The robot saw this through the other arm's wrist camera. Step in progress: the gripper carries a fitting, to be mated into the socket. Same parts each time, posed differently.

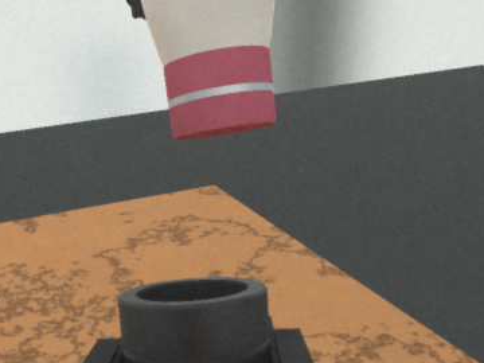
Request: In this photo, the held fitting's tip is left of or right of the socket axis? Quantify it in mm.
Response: Right, 5.6 mm
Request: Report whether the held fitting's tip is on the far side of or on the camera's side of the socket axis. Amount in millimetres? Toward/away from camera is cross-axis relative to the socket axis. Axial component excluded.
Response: Far side, 1.9 mm

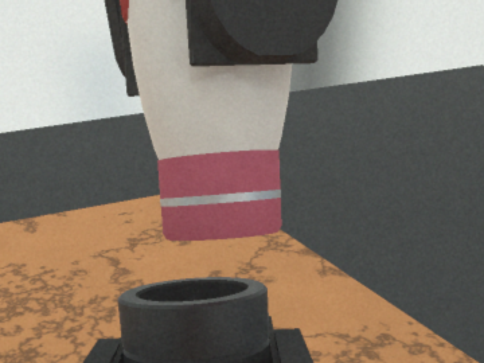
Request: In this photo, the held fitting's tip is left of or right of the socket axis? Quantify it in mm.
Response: Right, 4.2 mm
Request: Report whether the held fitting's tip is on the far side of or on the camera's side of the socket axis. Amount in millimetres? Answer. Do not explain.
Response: Camera's side, 10.7 mm

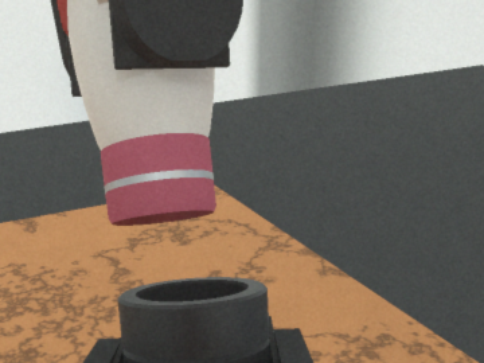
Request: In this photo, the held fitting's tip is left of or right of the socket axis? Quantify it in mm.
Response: Left, 3.0 mm
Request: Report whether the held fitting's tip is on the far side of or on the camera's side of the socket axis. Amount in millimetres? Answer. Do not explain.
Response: Camera's side, 4.5 mm

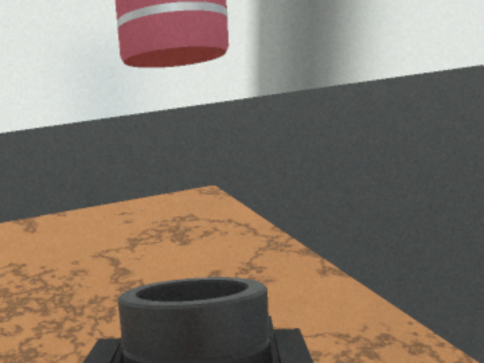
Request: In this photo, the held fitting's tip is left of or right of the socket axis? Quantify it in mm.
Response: 0.0 mm
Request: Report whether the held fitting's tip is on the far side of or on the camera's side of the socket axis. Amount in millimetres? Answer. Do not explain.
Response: 0.0 mm
